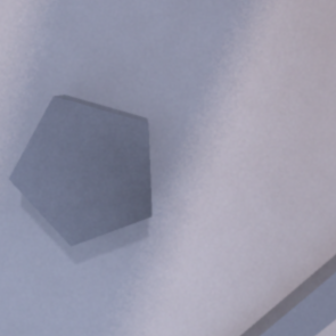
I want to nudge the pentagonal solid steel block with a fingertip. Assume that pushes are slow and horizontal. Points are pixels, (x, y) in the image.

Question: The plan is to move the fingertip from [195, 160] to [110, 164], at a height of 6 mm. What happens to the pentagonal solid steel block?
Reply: It slides along with almost no turn.
